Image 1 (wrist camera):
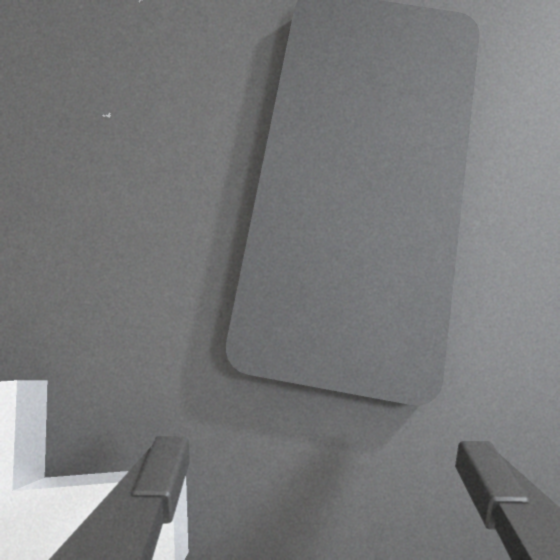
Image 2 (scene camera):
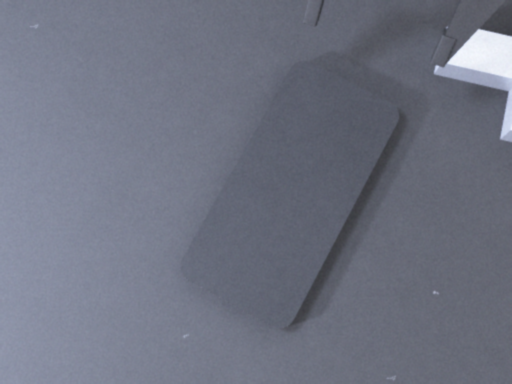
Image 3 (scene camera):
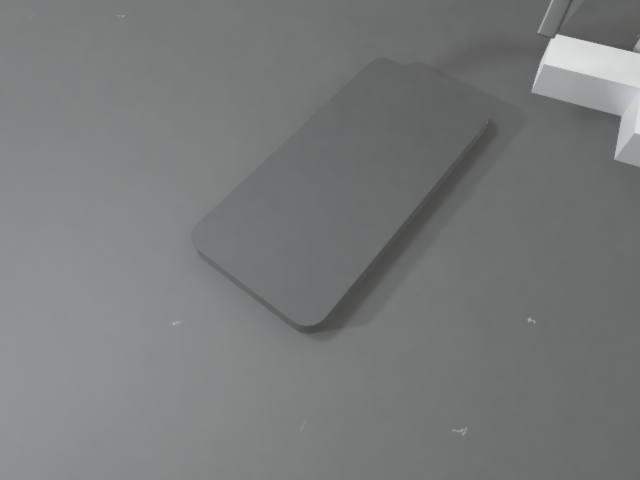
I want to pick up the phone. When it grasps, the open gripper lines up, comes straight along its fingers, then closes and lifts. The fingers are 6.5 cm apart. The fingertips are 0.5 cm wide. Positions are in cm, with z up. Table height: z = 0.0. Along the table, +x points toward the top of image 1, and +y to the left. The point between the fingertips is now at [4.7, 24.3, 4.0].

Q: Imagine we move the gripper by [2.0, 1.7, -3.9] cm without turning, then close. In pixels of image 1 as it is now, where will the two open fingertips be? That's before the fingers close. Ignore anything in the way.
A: [164, 370] and [359, 373]

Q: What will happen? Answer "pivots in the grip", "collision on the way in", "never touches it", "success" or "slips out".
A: collision on the way in
